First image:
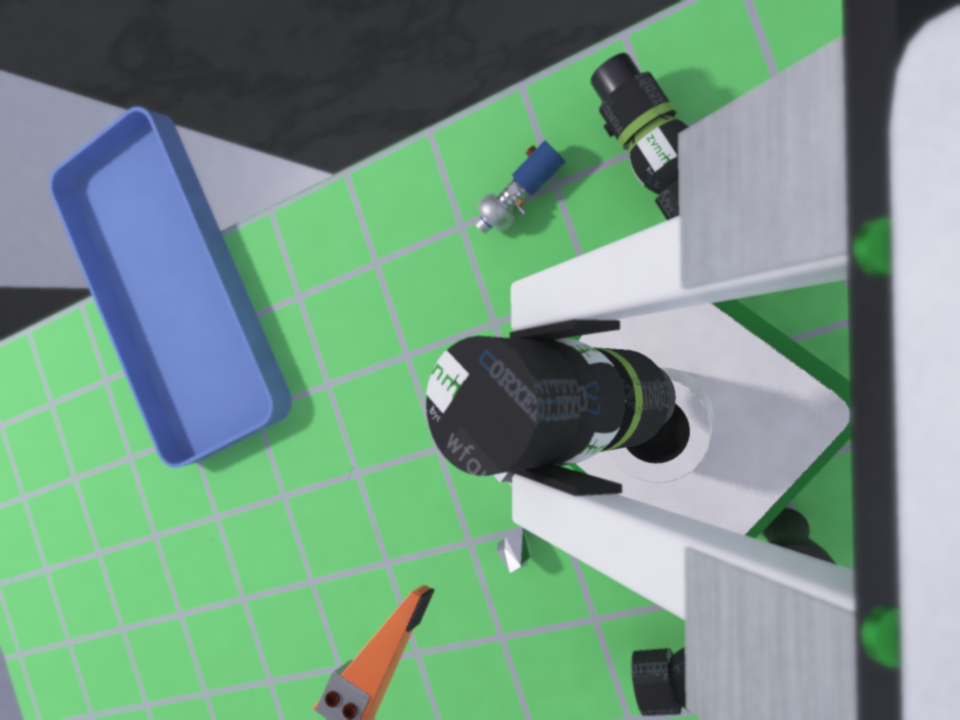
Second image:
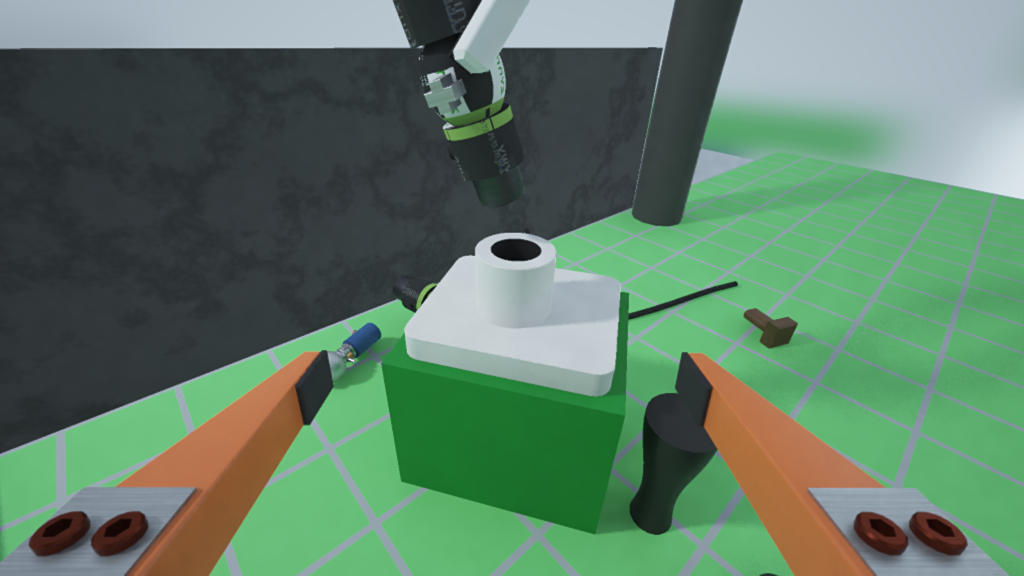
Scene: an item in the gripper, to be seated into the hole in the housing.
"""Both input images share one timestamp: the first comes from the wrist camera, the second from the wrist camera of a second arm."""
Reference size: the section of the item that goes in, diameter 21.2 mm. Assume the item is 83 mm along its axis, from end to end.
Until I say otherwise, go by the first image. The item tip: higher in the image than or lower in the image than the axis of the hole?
Higher

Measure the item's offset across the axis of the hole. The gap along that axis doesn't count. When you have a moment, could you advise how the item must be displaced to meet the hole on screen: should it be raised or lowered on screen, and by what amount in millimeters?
Lowered, 13.8 mm

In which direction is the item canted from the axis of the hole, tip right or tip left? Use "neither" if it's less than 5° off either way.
Right

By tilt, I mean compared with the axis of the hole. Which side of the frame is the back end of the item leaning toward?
Left

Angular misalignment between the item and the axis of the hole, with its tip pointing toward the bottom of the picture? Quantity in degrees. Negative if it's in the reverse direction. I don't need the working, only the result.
5
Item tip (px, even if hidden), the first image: (643, 396)
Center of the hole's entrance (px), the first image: (654, 429)
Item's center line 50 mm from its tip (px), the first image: (558, 401)
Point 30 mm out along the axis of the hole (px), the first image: (643, 447)
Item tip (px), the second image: (503, 197)
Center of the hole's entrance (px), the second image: (516, 249)
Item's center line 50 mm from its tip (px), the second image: (463, 79)
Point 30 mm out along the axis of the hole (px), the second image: (518, 184)
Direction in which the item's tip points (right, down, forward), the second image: [0.29, 0.80, 0.53]
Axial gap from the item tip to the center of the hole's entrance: 19.8 mm
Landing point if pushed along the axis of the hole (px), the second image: (502, 237)
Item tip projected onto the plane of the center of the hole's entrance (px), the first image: (650, 389)

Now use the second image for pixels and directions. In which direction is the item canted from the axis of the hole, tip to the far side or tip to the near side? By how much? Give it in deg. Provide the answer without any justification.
Far side, 2°

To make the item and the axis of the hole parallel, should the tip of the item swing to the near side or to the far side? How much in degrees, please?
Near side, 2°
